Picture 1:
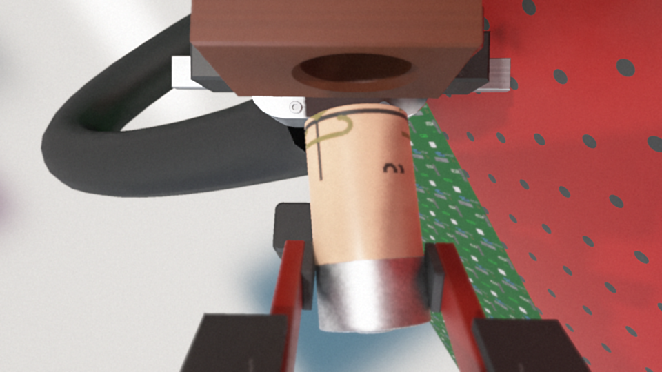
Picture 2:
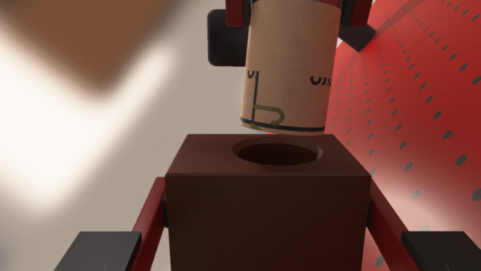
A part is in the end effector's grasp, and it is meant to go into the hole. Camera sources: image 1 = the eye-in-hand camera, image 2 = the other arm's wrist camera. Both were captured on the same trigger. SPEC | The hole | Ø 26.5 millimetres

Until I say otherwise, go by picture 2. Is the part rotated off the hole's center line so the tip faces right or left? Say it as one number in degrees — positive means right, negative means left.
-5
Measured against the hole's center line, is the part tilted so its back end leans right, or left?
Right
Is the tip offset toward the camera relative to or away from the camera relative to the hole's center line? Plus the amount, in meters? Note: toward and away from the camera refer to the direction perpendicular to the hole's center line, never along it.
Toward, 0.0078 m
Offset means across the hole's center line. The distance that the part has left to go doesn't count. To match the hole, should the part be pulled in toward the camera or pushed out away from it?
Pushed out
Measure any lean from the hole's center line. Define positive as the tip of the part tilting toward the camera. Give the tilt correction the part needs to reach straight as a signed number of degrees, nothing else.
-7
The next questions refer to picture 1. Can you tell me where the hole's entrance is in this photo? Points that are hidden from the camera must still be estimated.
(355, 75)
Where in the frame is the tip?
(355, 121)
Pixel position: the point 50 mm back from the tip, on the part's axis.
(375, 325)
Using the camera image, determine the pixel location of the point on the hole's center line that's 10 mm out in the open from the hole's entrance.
(355, 116)
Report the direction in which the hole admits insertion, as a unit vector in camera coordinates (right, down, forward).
[0.01, -1.00, 0.07]
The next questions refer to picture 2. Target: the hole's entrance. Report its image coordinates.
(276, 149)
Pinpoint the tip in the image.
(281, 128)
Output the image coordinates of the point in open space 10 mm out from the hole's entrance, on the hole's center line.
(277, 120)
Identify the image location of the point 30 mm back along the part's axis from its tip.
(293, 28)
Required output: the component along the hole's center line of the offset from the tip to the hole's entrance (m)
0.0094 m
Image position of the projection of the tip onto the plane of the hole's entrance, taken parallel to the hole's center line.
(280, 157)
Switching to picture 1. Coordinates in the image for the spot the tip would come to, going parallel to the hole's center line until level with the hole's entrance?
(356, 84)
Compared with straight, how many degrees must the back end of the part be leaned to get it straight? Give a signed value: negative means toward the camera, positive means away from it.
+6°
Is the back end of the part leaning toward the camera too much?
Yes
